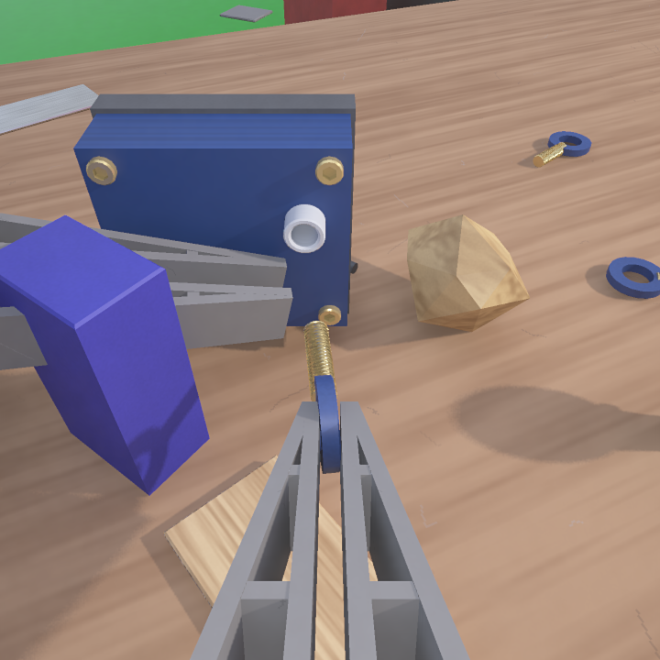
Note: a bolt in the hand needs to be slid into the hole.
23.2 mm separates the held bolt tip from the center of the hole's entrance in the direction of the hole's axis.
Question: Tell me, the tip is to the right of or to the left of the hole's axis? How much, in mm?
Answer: Right, 4 mm
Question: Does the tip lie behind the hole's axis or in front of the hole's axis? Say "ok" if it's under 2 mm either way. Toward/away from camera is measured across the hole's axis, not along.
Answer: Behind
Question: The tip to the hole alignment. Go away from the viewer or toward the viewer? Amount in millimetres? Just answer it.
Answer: Toward, 10 mm
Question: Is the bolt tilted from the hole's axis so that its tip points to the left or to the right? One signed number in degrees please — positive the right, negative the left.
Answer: -6
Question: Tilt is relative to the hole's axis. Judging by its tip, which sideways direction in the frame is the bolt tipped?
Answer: Left
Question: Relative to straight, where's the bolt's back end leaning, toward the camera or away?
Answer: It's leaning away from the camera.
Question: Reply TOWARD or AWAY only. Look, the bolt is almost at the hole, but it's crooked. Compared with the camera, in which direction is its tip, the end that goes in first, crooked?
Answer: TOWARD
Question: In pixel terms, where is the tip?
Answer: (315, 328)
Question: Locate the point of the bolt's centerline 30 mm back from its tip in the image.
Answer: (328, 436)
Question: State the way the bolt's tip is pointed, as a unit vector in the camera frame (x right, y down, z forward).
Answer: [-0.10, -0.74, 0.67]
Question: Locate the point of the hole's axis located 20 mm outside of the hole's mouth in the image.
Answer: (301, 288)
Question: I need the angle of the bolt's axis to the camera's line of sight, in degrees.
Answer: 48°
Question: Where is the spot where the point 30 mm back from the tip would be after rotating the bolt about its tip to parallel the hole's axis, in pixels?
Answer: (313, 433)
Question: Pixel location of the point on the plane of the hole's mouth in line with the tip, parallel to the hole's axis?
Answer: (317, 267)
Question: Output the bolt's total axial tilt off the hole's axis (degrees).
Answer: 7°
